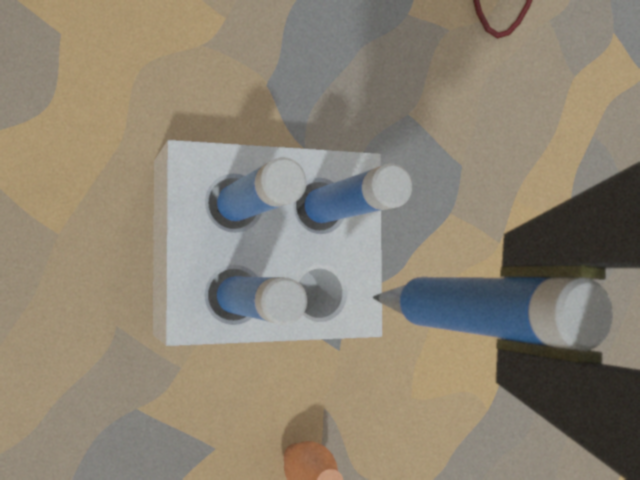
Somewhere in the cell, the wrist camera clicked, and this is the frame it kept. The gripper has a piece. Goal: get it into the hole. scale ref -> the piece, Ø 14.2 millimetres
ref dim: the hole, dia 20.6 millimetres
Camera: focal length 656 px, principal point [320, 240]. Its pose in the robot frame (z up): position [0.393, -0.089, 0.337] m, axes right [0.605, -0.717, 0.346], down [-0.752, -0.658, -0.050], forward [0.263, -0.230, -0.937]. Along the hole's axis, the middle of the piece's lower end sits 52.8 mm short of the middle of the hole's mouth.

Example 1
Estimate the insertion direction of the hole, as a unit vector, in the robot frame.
[0.00, 0.00, -1.00]

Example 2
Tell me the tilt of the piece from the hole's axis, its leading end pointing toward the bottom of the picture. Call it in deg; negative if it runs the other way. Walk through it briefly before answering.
Leading end at [374, 297]
50 mm back along its center line: [454, 303]
If it were straight, that would be at [454, 303]
The difference has a component of 0.4 px toward the bottom of the picture
At about 3.78 px/mm, that's 0.4 / 3.78 = 0.1 mm
Its back end leans asin(0.1 / 50) = 0° that way
Answer: 0

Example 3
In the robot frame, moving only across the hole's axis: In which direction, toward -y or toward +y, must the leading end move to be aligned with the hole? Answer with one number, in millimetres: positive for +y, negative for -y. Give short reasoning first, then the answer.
Move toward the bottom of the picture ≈ 0.0 mm, along [-0.81, -0.58, 0.00]
Move away from the viewer ≈ 0.3 mm, along [0.58, -0.81, 0.00]
y: 0.0 × -0.58 + 0.3 × -0.81 = -0.2 mm
Answer: -0.2

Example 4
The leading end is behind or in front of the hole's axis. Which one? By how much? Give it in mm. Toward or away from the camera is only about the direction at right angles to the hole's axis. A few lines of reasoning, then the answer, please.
Leading end at [374, 297], hole at [320, 293]
Gap along the axis ≈ 52.8 mm
Pushed straight in, it lands at [320, 293]
Its miss has a component of 0.6 px toward the viewer
Scale that way ≈ 2.27 px/mm
Offset = 0.6 / 2.27 = 0.3 mm
Answer: 0.3 mm in front

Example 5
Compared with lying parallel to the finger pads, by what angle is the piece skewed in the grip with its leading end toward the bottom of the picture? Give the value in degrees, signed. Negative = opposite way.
0
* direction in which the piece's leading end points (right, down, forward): [-0.34, 0.05, 0.94]
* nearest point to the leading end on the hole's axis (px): [375, 297]
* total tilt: 0°
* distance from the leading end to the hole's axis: 0.3 mm
